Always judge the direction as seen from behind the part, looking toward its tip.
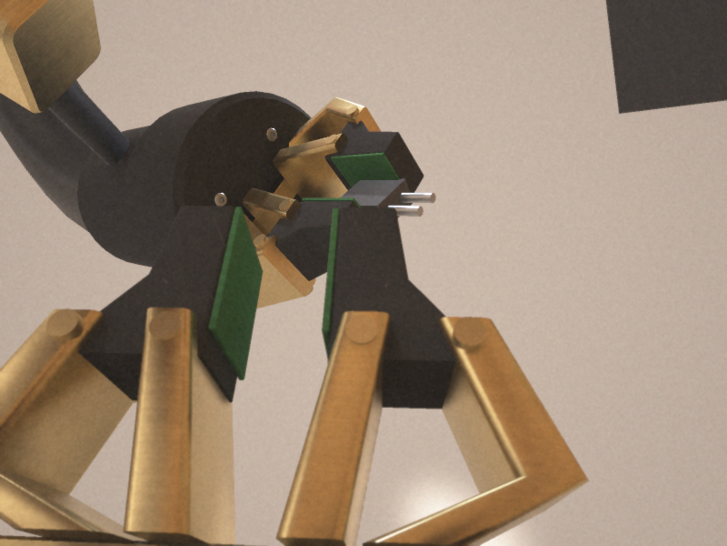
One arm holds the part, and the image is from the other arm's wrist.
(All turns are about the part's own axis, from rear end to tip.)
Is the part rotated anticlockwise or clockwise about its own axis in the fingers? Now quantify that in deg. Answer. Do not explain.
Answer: 17 degrees anticlockwise

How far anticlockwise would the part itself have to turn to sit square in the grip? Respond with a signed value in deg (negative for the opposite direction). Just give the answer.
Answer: -17
